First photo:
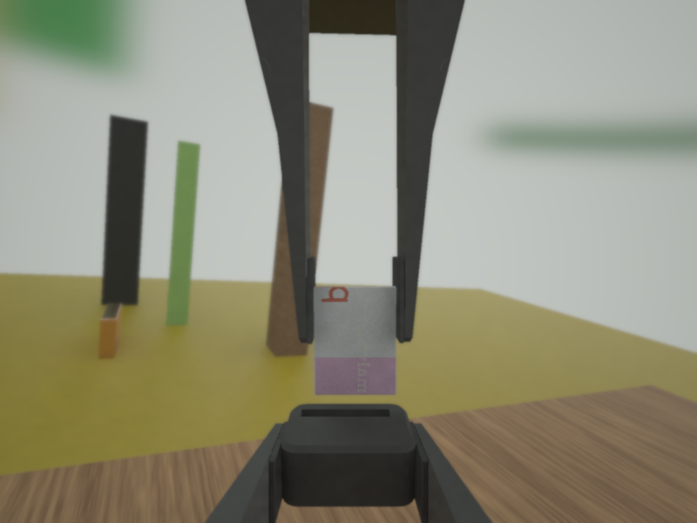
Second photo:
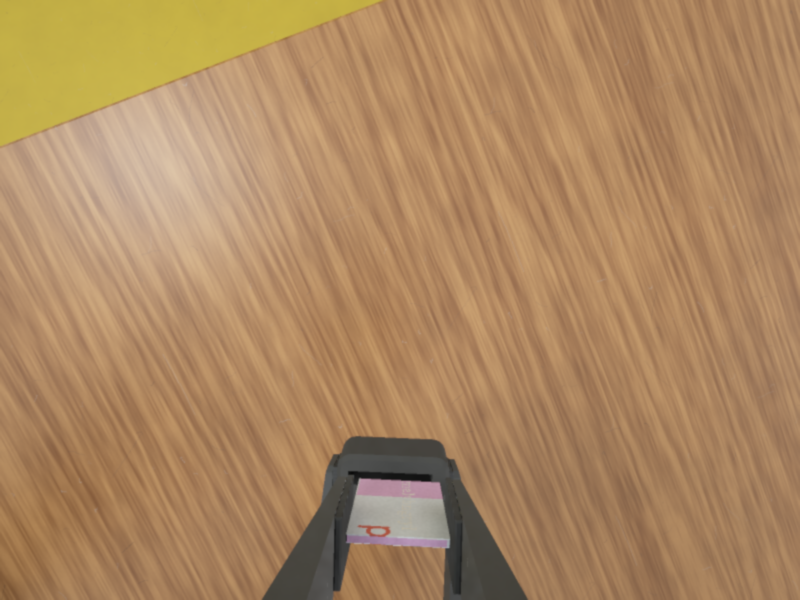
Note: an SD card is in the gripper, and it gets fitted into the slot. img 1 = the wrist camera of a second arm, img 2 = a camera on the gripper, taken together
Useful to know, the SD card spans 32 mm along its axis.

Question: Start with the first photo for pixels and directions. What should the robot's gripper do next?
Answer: Tilt the SD card's back end 4.0 degrees to the near side, pivoting on its leading end. Shift the SD card 2.9 mm left and 1.4 mm to the near side. Then slide it straight in.

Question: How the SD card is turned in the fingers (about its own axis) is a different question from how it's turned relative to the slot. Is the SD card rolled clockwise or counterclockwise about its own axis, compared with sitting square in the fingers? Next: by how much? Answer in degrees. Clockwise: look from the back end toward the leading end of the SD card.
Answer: Clockwise, 1.4 degrees

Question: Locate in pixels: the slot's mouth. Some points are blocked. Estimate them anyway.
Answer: [345, 413]

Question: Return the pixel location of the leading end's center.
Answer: [355, 393]

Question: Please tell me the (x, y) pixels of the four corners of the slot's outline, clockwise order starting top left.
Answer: [301, 409], [389, 409], [390, 416], [300, 416]

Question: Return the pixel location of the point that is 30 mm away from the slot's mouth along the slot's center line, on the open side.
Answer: [345, 313]

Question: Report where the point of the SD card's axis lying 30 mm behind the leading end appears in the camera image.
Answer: [354, 293]

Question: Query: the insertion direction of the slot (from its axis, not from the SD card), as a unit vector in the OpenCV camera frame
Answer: [0.00, 0.99, 0.12]

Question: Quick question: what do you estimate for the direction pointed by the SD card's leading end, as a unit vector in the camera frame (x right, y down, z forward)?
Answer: [0.00, 1.00, 0.05]

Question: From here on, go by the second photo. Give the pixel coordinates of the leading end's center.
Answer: [399, 483]

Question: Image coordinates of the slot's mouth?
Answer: [389, 479]

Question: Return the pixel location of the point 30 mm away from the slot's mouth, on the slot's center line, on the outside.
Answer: [386, 536]

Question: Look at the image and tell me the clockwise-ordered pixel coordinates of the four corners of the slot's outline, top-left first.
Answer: [348, 470], [432, 474], [431, 487], [347, 484]

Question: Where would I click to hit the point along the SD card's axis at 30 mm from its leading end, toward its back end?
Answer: [398, 536]

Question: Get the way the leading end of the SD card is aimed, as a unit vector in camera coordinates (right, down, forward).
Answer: [0.01, -0.01, 1.00]

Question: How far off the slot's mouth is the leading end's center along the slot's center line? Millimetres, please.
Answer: 5.3 mm

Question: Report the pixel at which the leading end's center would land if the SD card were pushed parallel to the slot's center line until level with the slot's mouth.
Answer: [399, 475]

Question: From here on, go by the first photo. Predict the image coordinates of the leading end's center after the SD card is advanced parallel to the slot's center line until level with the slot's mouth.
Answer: [355, 410]

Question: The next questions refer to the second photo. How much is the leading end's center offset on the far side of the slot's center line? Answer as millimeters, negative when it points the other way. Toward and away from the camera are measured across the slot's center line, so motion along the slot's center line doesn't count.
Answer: -1.3

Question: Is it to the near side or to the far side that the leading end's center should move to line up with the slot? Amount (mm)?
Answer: Far side, 1.3 mm
